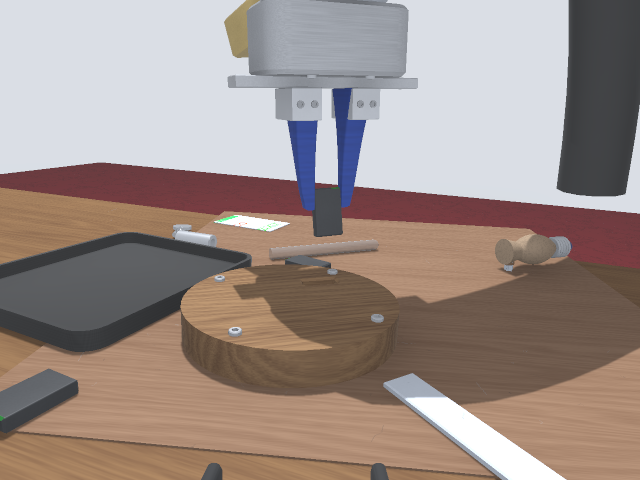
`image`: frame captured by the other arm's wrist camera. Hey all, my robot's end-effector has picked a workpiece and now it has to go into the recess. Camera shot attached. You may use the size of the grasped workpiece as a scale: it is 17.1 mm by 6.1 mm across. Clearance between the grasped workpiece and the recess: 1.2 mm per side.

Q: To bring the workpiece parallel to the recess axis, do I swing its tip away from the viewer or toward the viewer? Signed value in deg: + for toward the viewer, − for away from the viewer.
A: -10
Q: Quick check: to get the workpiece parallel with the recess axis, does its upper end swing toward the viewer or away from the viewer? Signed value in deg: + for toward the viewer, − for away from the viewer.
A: 10
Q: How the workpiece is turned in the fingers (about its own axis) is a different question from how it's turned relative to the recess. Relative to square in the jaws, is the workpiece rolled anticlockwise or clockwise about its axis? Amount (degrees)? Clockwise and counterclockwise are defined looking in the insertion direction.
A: 0°
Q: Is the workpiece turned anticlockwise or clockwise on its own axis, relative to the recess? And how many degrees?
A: anticlockwise, 6°
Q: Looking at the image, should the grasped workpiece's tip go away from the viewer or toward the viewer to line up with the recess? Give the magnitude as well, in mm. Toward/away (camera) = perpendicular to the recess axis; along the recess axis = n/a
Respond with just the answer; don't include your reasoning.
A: toward, 27.7 mm
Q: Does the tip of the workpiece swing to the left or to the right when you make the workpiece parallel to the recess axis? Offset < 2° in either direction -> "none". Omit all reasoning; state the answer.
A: left
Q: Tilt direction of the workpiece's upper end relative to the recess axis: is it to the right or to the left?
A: left
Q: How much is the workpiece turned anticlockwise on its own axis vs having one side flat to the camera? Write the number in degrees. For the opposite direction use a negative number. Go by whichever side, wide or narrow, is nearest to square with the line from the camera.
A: 23
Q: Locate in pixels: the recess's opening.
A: (320, 281)
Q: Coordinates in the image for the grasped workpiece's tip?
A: (328, 235)
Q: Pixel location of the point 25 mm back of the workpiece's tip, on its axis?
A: (325, 194)
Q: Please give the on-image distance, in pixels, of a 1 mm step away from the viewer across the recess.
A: 0.6
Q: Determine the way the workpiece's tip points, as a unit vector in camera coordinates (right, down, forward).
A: [0.07, 0.99, 0.10]
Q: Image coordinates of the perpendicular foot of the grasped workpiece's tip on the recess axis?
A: (321, 248)
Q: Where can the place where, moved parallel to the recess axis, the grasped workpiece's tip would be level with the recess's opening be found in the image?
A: (327, 265)
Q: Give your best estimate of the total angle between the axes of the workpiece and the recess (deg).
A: 11°
